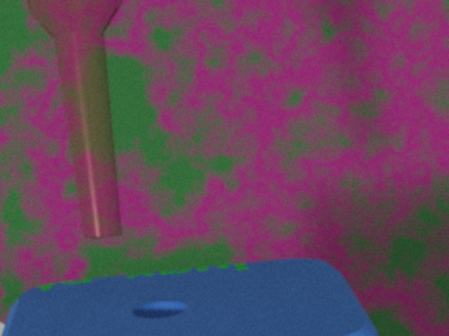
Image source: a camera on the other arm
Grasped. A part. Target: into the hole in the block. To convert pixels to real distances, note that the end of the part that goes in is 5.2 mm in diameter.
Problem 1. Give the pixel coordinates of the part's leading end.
[102, 236]

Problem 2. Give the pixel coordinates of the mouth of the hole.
[160, 309]

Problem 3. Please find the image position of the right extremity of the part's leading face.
[121, 234]

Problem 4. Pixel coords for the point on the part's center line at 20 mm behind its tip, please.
[80, 47]

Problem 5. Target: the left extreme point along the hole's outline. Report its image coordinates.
[132, 312]

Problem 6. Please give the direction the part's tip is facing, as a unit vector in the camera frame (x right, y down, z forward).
[0.11, 0.99, -0.03]

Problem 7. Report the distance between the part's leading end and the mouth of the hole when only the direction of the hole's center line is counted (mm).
6.9 mm

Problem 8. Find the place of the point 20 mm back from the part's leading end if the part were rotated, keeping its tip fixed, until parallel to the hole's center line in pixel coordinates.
[79, 44]

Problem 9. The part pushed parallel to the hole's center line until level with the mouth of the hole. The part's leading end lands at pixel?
[109, 299]

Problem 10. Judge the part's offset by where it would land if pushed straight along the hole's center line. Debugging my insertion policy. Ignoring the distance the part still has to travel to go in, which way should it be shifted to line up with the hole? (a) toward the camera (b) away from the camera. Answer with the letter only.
a

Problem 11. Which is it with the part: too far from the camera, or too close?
Too far from the camera, 5.8 mm.

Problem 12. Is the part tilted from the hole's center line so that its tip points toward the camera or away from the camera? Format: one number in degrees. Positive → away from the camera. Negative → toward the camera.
-15
